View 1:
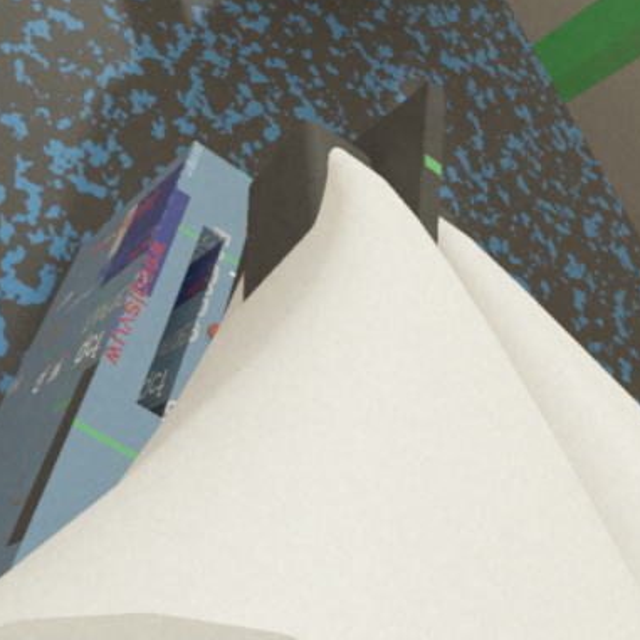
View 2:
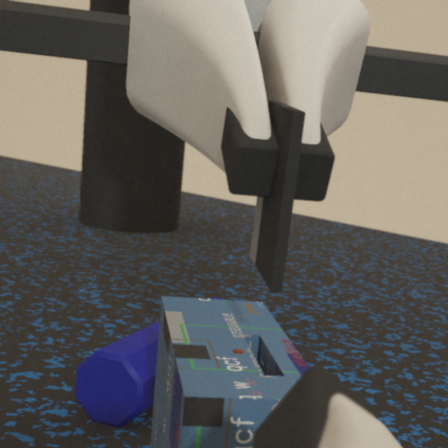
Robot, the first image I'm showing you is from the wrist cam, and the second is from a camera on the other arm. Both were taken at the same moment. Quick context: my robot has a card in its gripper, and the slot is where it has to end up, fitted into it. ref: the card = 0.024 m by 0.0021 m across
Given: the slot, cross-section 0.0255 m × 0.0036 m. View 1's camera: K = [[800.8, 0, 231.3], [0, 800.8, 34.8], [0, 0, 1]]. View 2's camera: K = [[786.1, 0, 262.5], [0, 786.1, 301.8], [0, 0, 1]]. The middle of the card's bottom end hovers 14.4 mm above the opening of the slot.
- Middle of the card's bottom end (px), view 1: [231, 317]
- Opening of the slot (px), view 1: [184, 313]
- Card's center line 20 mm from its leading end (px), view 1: [345, 236]
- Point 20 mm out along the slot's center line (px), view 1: [272, 255]
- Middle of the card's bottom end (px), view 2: [264, 273]
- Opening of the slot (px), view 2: [261, 353]
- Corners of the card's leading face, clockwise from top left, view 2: [249, 257], [259, 257], [281, 292], [270, 292]
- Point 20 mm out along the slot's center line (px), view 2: [272, 250]
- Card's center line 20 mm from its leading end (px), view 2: [277, 171]
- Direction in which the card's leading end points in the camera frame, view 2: [-0.12, 0.95, 0.30]
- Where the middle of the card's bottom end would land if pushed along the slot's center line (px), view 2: [257, 344]
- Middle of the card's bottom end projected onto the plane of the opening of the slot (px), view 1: [168, 355]
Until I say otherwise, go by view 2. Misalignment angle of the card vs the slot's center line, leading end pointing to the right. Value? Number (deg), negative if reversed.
-1
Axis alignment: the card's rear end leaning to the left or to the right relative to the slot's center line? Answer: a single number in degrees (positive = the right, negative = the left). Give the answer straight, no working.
1
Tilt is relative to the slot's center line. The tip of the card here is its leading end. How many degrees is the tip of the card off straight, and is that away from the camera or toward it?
4°, away from the camera
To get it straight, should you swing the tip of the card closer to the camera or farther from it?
closer
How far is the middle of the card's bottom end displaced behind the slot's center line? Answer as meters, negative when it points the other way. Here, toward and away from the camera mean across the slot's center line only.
0.0057
